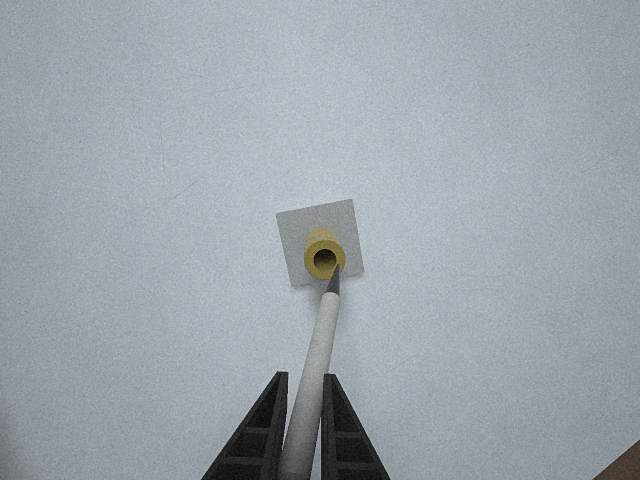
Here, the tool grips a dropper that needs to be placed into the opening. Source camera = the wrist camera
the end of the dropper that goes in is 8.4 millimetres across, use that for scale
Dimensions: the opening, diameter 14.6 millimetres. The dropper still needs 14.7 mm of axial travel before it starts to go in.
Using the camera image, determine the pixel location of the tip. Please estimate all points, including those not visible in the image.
(338, 265)
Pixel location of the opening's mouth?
(324, 260)
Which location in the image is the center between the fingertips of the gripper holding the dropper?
(305, 392)
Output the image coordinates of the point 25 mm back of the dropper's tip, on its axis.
(332, 291)
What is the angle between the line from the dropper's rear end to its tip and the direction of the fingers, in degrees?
15
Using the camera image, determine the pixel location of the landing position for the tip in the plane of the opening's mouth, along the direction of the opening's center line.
(336, 258)
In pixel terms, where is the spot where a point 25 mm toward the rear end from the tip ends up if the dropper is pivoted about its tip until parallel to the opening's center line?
(343, 279)
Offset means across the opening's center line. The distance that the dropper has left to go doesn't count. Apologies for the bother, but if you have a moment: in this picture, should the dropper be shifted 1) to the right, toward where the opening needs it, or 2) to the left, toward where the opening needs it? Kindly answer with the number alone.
2
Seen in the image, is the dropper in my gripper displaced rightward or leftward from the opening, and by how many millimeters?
Rightward, 7.0 mm
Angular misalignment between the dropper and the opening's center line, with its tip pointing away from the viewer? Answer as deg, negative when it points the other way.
-12
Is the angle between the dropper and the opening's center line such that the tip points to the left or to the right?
Right
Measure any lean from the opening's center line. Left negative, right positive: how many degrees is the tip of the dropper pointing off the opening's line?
16°
